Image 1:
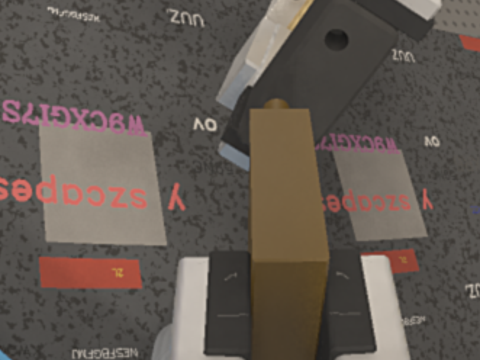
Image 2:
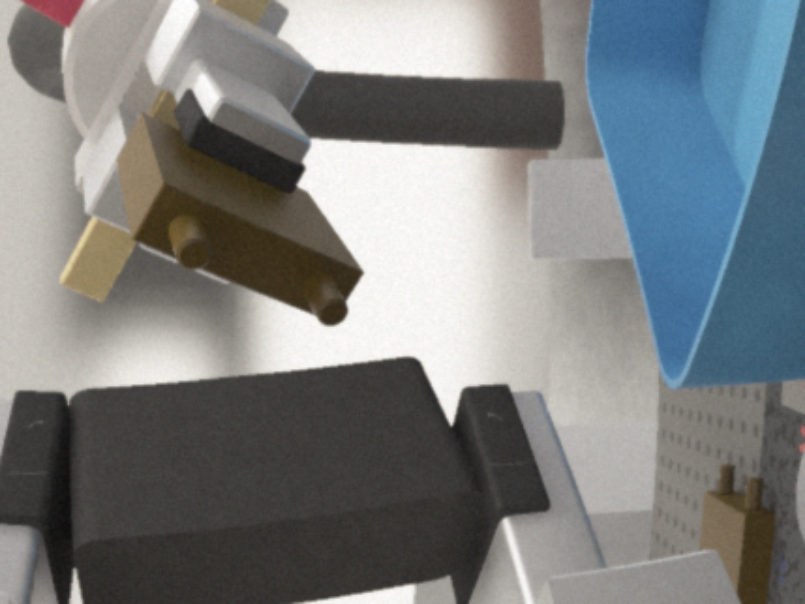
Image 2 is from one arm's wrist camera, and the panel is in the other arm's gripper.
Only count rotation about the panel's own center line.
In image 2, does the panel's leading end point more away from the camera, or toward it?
toward
